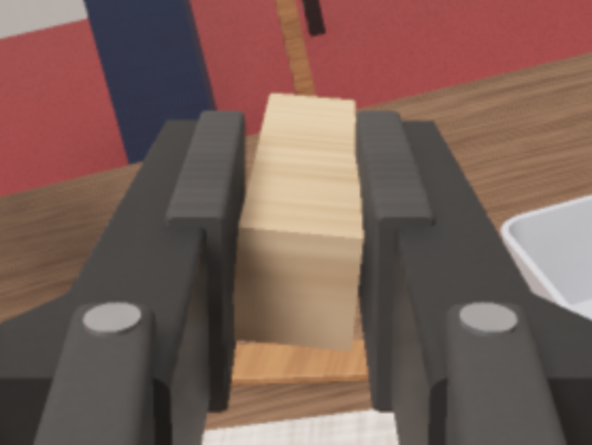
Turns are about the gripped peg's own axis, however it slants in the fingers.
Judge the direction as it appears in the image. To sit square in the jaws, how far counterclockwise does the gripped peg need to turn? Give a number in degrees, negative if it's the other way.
5
